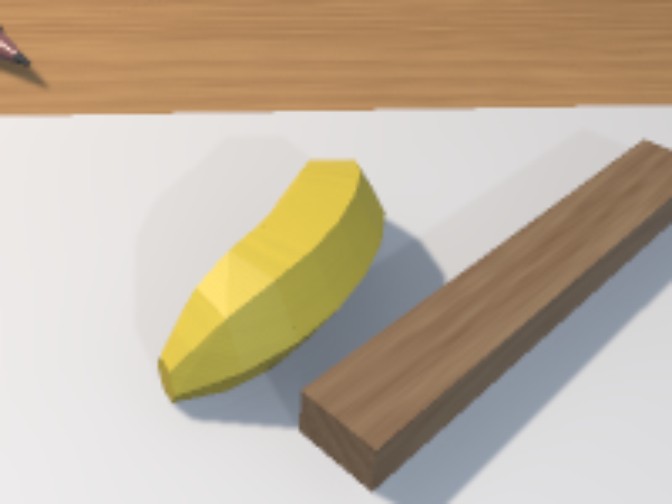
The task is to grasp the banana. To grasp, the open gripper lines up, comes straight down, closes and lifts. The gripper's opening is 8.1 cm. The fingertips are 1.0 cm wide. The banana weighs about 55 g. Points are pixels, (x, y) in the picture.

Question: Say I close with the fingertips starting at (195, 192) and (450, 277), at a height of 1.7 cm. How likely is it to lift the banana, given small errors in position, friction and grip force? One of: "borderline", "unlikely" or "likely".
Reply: borderline
